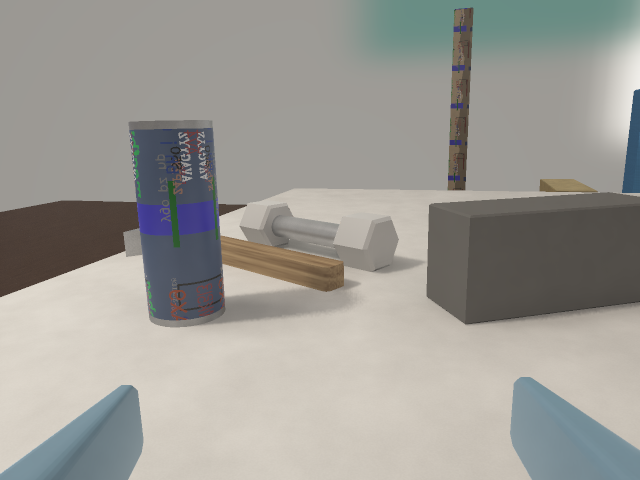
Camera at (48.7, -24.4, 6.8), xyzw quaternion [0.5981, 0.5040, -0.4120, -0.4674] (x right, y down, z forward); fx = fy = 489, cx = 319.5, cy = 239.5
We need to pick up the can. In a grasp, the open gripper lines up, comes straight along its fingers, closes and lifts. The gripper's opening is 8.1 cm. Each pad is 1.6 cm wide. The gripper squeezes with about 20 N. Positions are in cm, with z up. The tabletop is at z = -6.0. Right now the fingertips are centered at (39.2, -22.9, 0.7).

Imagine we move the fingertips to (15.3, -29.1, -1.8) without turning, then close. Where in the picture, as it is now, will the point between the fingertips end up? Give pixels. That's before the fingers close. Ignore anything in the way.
(180, 259)

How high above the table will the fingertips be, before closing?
4.2 cm

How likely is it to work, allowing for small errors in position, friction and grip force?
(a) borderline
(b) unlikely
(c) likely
c
